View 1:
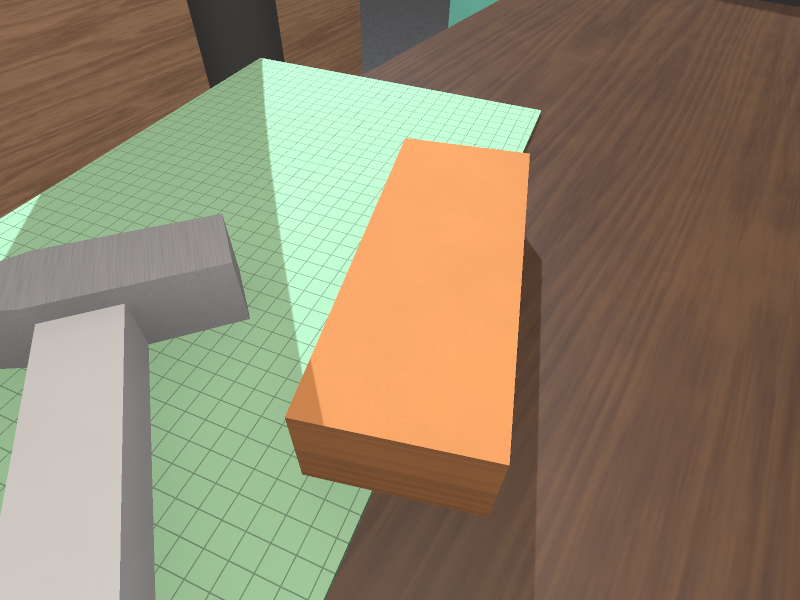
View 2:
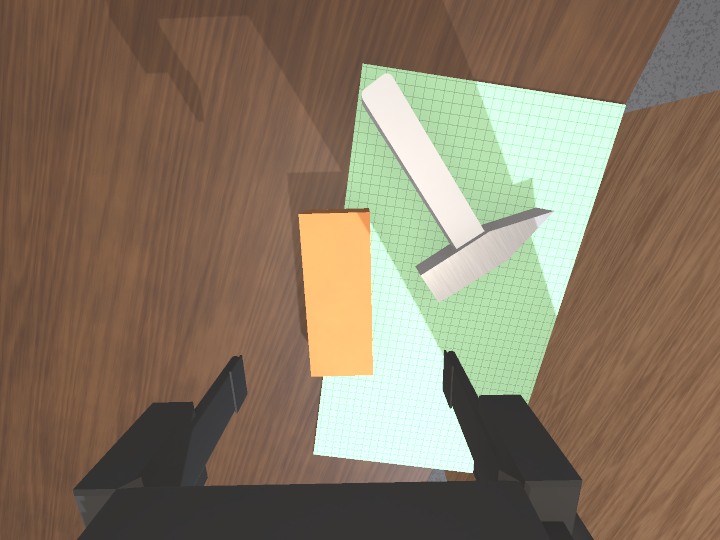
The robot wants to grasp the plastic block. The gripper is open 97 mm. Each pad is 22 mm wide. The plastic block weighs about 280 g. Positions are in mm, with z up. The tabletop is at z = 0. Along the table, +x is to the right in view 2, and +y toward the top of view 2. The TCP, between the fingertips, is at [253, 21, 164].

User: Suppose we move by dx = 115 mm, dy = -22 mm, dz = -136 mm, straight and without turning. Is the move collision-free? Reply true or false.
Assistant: true

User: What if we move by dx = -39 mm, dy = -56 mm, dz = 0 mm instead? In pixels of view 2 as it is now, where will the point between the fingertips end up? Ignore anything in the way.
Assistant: [272, 464]

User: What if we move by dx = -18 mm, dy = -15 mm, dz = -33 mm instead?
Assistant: [317, 362]
